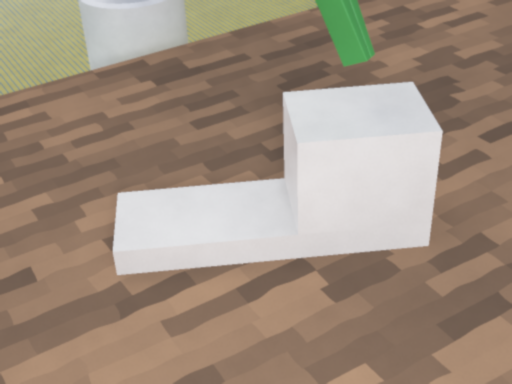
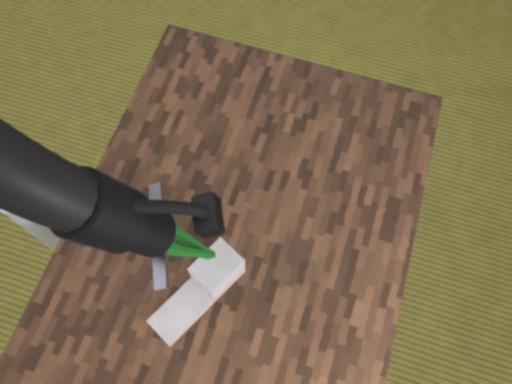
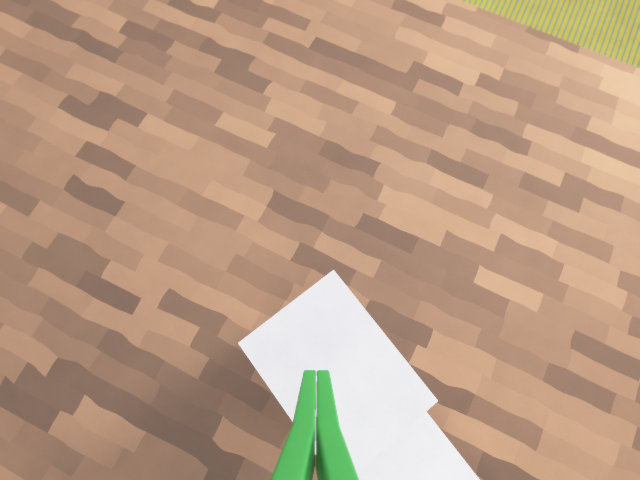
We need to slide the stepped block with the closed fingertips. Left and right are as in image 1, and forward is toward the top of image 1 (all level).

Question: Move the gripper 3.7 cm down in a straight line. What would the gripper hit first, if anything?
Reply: The stepped block
